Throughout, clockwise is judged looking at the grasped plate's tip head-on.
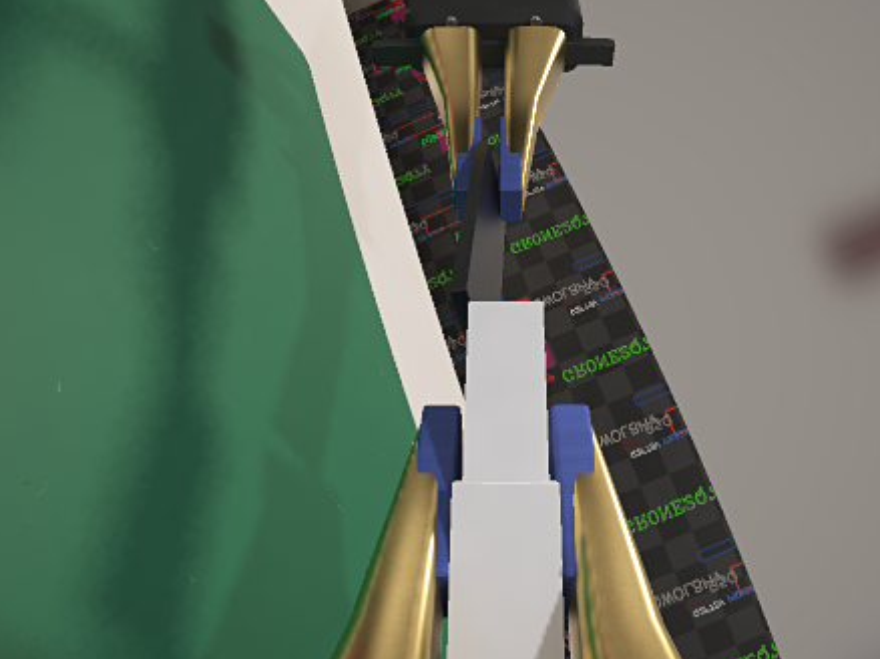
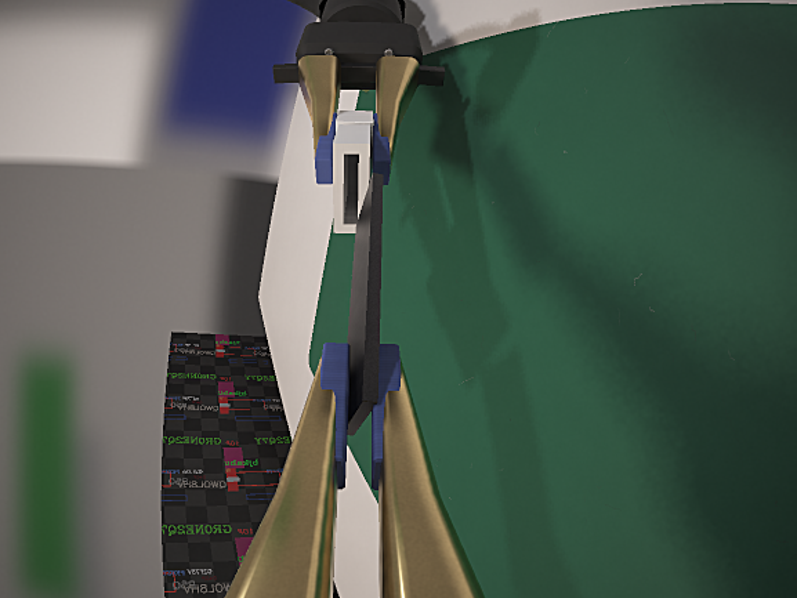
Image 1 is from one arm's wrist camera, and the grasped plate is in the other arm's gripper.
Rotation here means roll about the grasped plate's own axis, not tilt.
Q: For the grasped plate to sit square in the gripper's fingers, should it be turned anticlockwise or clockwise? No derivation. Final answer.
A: clockwise

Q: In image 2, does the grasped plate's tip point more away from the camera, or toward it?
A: away
